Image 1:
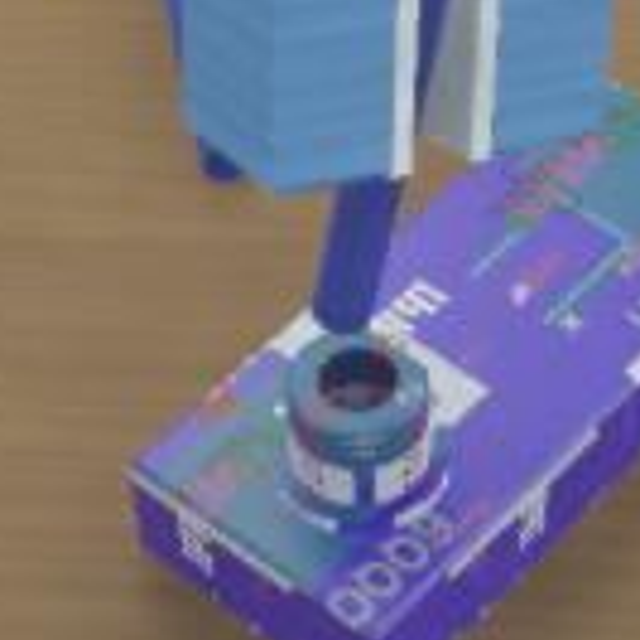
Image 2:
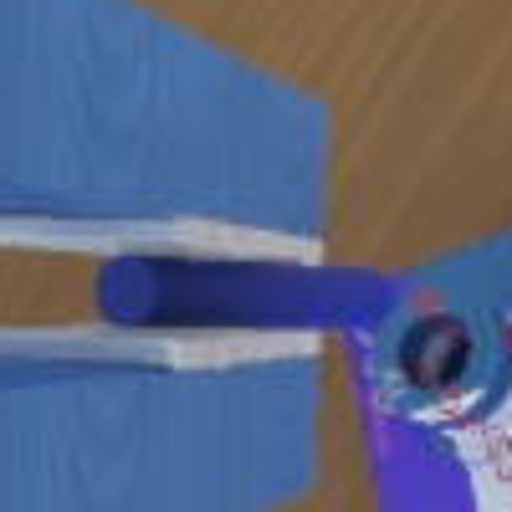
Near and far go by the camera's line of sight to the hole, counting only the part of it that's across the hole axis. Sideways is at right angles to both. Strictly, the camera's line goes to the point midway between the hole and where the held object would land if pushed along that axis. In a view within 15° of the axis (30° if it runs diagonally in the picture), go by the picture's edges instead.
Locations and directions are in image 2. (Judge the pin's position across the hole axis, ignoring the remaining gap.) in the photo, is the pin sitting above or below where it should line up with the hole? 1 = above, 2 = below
1
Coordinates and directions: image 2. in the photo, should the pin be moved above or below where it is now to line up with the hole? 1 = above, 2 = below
2
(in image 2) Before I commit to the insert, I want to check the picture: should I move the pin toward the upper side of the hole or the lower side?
Move it toward the lower side in the picture.
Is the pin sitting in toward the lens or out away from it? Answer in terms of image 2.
out
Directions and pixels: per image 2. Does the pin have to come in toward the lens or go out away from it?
in
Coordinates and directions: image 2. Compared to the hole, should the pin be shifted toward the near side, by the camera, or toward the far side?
Toward the near side, 2 mm.
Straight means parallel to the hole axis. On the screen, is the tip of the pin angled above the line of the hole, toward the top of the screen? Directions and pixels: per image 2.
Yes
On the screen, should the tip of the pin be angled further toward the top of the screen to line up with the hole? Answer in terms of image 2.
No
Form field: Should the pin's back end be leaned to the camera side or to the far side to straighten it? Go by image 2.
The back end should be leaned 6° to the far side.
